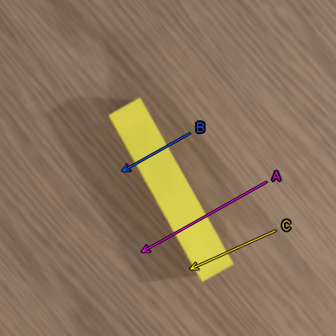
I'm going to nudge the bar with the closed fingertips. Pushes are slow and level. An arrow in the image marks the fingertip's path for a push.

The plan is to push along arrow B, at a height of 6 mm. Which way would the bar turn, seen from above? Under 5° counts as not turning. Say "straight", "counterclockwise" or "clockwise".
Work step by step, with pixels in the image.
The push goes from (189, 133) to (122, 171).
In the image, it goes mostly left.
The center of mass is at (169, 188).
The push's line passes above the center of mass.
Pushing left, above the center of mass, turns it counterclockwise.
Answer: counterclockwise
